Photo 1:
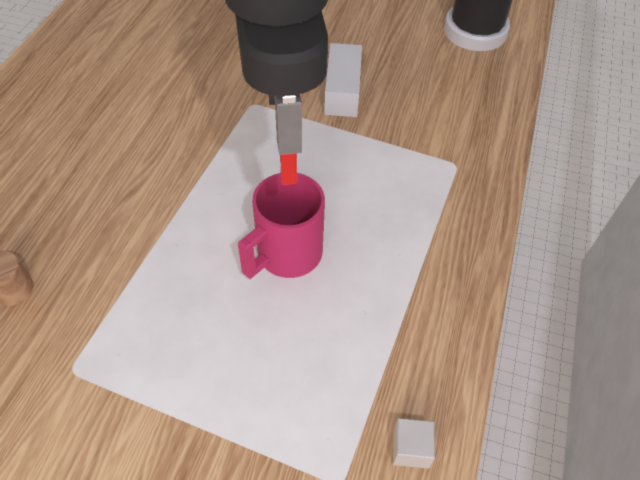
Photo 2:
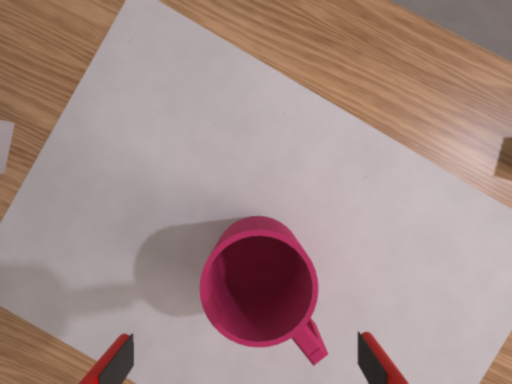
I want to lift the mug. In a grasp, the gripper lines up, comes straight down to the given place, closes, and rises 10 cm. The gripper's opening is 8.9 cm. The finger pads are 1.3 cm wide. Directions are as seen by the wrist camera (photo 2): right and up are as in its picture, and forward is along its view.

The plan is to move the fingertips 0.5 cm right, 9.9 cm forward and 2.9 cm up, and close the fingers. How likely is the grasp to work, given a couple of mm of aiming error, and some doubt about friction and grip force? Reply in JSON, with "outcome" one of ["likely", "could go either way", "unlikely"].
{"outcome": "could go either way"}

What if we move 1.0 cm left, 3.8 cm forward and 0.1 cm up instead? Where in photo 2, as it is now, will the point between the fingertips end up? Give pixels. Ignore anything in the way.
[226, 317]

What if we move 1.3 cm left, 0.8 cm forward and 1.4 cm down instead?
[215, 374]

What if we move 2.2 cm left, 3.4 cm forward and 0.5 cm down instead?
[202, 331]

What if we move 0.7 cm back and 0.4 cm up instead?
[245, 345]

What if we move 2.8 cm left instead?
[174, 348]

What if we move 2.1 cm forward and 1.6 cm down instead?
[246, 365]

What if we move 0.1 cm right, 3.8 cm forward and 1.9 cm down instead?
[249, 356]

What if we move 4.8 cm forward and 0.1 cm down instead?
[248, 313]
